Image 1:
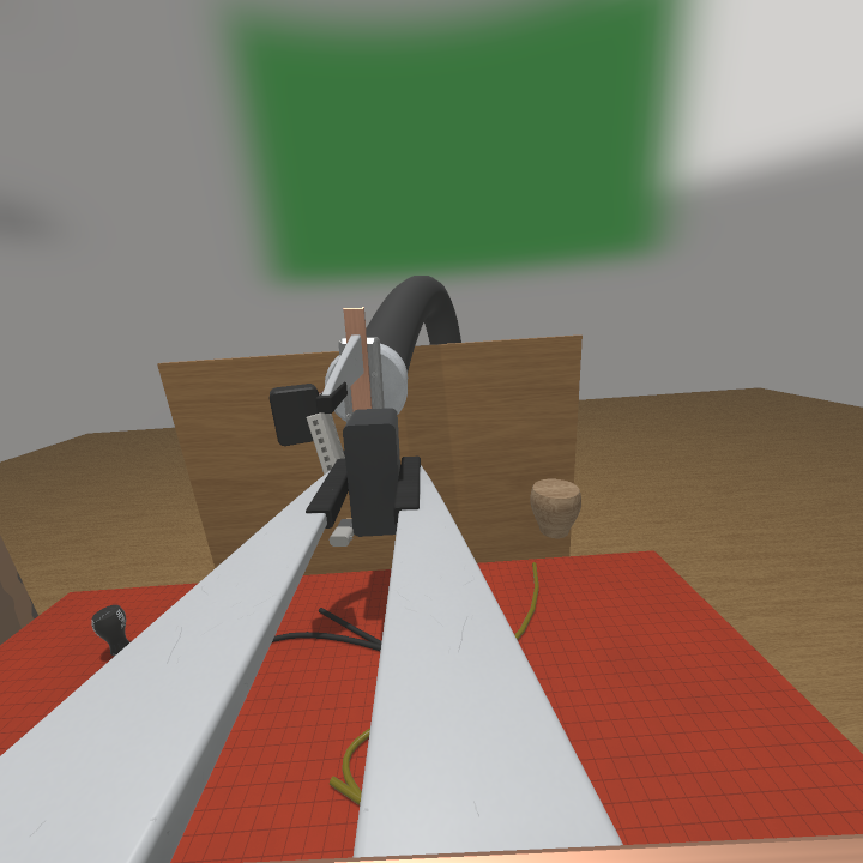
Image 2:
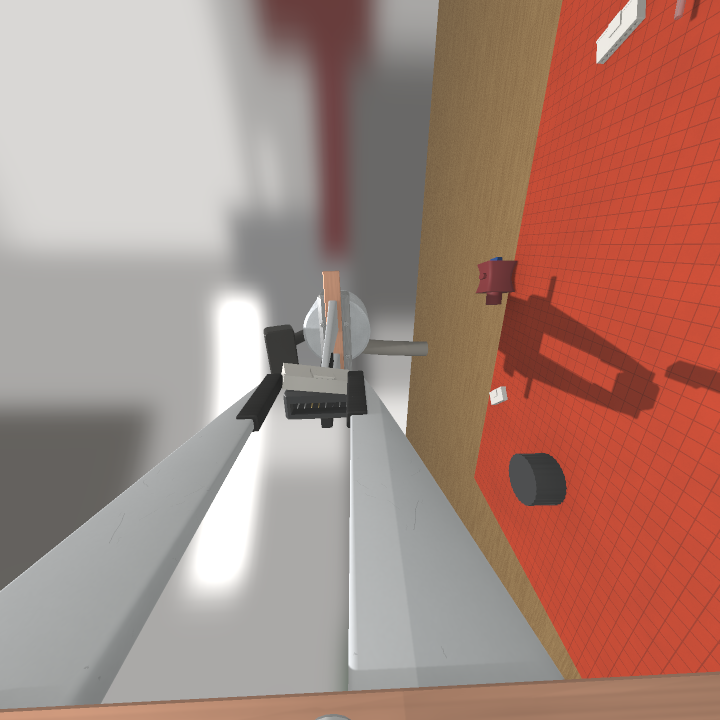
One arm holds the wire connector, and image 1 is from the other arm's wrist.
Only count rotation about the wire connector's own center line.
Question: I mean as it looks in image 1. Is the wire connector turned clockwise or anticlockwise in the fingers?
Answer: Anticlockwise
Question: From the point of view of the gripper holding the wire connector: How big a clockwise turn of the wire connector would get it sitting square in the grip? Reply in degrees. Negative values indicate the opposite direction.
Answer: -15
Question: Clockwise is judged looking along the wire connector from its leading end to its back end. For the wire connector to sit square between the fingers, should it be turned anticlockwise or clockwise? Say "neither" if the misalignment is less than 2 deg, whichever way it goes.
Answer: Clockwise
